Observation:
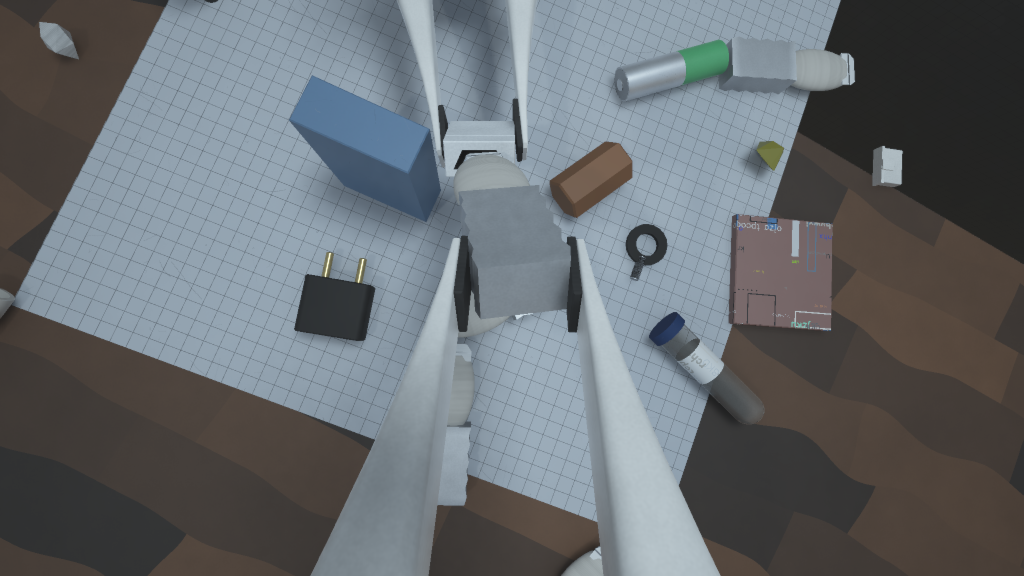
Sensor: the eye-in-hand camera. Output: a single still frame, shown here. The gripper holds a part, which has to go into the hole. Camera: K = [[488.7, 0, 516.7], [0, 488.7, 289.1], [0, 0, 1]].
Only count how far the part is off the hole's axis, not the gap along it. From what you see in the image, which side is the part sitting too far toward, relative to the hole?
The right
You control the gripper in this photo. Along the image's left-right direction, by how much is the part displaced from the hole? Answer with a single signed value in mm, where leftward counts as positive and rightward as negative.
-1.2 mm
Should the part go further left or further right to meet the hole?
left
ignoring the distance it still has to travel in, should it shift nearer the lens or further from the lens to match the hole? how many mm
further from the lens, 1.4 mm
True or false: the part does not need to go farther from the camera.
False
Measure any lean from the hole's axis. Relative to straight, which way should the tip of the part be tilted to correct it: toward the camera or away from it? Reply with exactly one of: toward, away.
away
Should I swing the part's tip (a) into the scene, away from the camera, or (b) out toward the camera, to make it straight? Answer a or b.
a
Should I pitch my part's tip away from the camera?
Yes.
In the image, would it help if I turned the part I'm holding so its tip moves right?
Yes
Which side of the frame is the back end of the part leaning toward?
Right
